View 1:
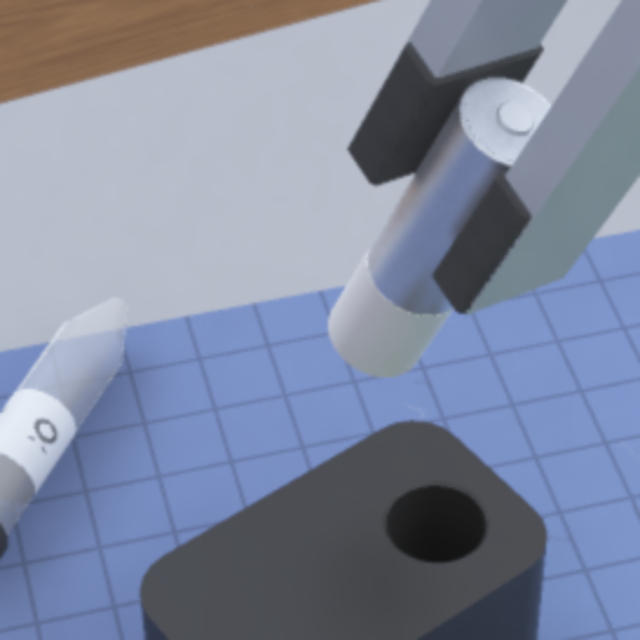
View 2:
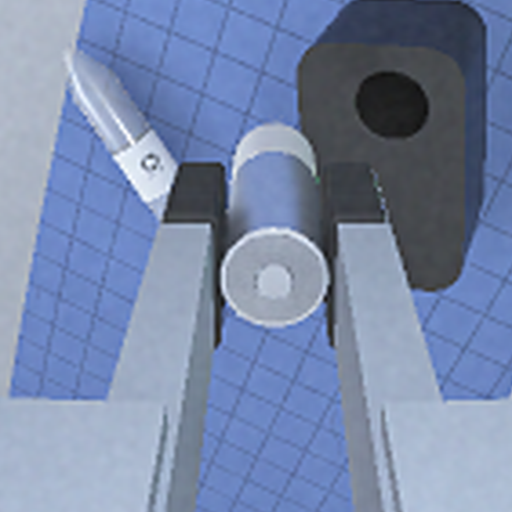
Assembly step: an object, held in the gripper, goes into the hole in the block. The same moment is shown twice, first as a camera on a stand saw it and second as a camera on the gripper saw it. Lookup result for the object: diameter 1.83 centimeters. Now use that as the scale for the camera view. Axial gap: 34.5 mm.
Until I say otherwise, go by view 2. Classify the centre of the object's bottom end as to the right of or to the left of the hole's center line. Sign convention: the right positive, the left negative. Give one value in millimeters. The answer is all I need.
-19.3
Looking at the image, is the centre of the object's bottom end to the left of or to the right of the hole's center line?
left
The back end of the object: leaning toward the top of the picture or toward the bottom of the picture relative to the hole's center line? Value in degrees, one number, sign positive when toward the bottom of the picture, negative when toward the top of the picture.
-11
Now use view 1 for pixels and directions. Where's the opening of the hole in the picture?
(436, 521)
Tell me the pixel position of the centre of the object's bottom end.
(374, 336)
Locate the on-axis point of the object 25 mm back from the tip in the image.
(423, 260)
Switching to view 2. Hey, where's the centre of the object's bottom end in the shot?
(274, 161)
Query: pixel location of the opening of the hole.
(391, 107)
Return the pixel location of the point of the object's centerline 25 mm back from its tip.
(274, 198)
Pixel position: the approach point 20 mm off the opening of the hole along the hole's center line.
(372, 141)
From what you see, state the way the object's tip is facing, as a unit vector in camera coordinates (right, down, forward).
[0.00, -0.30, 0.95]
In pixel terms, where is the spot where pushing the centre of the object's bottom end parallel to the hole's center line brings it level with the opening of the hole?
(318, 101)
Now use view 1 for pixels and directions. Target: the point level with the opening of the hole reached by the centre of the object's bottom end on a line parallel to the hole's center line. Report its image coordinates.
(373, 460)
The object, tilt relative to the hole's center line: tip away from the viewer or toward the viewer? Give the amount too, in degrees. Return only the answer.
9° away
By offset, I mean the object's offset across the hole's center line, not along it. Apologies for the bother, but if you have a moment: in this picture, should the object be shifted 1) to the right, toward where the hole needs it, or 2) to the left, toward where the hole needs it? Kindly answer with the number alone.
1
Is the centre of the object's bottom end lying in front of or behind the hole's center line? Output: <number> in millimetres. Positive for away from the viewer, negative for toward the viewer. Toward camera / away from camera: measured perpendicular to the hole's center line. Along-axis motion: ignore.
14.9
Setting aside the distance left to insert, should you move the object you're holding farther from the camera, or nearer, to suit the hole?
Nearer
